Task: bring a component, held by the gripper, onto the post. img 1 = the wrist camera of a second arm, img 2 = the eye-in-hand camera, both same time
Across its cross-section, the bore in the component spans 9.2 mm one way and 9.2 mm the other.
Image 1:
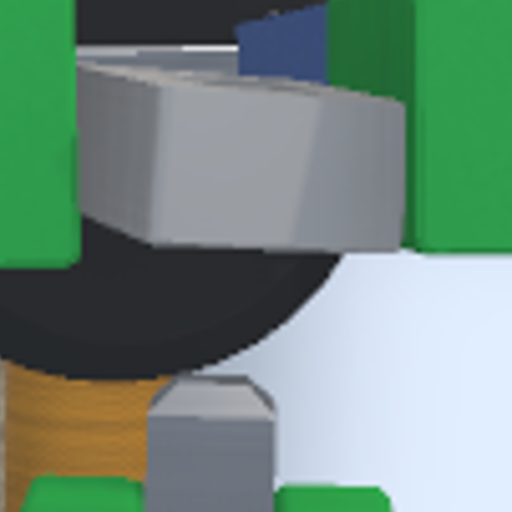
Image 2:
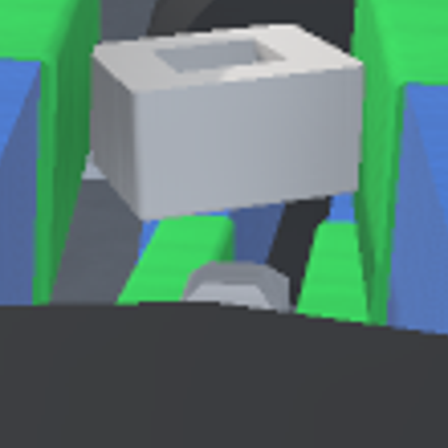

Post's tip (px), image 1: (213, 379)
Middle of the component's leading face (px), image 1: (223, 229)
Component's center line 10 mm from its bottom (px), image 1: (237, 86)
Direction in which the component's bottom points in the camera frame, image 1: [-0.10, 0.97, 0.20]
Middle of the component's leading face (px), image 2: (224, 175)
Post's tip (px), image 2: (233, 273)
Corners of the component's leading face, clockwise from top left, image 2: (89, 161), (295, 134), (372, 191), (140, 223)
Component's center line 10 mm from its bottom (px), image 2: (218, 58)
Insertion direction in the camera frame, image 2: [0.00, 0.98, 0.20]
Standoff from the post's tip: 10 mm
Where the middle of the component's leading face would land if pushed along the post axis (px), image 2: (224, 290)
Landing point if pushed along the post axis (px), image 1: (218, 371)

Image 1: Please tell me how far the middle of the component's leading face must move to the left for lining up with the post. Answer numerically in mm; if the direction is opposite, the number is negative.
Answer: 0

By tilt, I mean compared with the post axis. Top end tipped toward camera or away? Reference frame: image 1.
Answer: toward

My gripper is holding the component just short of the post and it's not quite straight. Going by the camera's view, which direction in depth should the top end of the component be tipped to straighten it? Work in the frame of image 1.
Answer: Away from the camera

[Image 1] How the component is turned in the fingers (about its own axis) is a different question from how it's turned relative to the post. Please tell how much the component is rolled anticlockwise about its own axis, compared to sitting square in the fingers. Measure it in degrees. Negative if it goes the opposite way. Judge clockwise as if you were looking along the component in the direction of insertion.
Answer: +17

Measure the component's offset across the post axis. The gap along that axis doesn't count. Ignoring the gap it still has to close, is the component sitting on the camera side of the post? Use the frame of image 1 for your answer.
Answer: No

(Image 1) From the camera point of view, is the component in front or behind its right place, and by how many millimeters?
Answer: Behind, 4 mm

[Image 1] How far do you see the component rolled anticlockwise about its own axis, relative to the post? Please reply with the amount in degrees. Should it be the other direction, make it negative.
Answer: +24

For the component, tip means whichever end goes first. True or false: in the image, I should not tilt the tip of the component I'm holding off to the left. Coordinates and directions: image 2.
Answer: False

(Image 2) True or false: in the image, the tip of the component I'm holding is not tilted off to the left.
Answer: True

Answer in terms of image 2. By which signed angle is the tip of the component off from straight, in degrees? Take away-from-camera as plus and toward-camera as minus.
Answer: -3°

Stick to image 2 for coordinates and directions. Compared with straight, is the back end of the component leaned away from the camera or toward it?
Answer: Away from the camera
